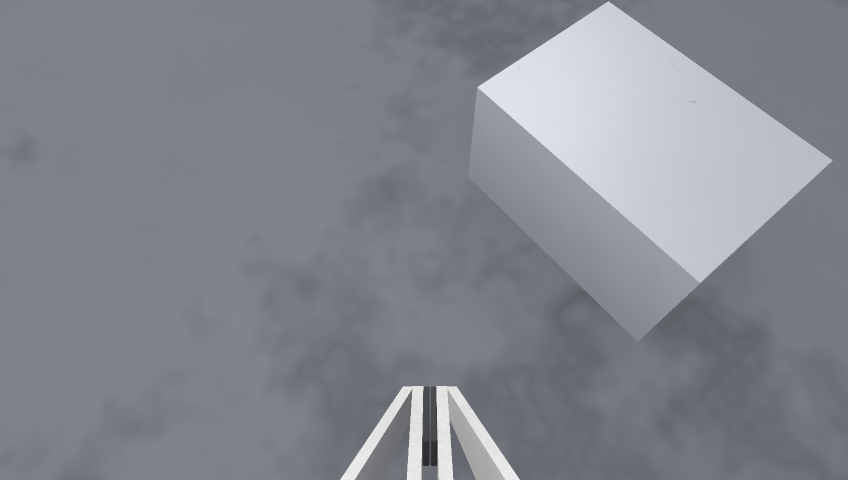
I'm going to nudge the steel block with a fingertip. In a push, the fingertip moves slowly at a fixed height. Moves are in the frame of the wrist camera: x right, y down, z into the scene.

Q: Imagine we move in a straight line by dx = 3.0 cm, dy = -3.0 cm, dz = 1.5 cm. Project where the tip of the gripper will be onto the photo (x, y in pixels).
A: (579, 227)

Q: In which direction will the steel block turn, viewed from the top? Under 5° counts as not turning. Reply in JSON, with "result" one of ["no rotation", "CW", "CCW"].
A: {"result": "no rotation"}

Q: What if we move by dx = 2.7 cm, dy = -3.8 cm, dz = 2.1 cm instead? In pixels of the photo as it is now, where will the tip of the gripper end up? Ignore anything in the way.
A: (555, 188)
